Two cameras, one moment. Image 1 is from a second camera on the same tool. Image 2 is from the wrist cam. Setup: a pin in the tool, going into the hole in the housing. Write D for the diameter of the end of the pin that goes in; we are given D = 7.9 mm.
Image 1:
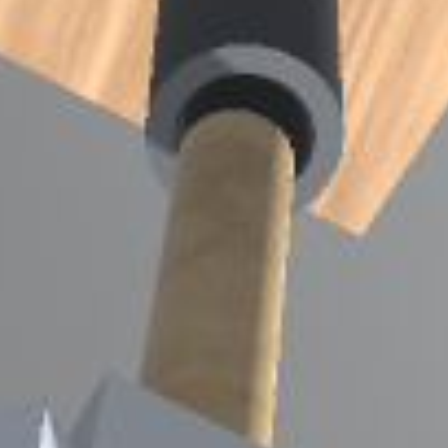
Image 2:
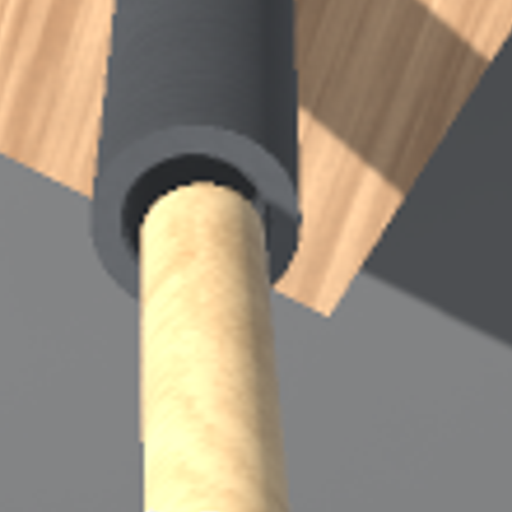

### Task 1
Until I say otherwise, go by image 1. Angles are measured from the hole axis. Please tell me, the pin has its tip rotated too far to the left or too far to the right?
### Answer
Too far to the right.
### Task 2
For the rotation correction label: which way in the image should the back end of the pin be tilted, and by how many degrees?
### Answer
Right, 2°
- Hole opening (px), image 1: (244, 137)
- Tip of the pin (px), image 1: (235, 163)
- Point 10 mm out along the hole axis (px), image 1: (242, 199)
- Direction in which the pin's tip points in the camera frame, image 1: [0.09, -0.49, 0.87]
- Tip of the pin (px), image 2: (203, 240)
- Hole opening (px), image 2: (195, 223)
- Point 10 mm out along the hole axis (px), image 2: (193, 292)
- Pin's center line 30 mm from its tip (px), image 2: (215, 485)
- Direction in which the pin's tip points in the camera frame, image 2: [-0.05, -0.53, 0.85]
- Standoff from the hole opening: 3.5 mm
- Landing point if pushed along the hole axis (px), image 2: (203, 217)
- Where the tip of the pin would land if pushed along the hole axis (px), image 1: (236, 142)
